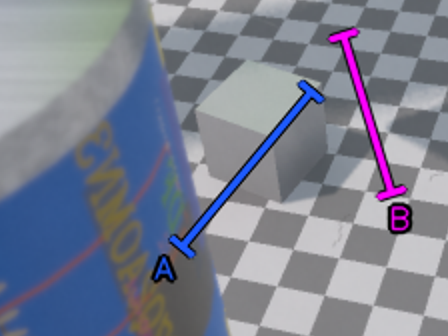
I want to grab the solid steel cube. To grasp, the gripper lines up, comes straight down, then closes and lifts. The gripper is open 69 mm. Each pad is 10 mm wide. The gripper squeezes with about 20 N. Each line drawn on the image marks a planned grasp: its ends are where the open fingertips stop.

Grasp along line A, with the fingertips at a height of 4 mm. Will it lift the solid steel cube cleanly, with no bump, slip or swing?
Yes
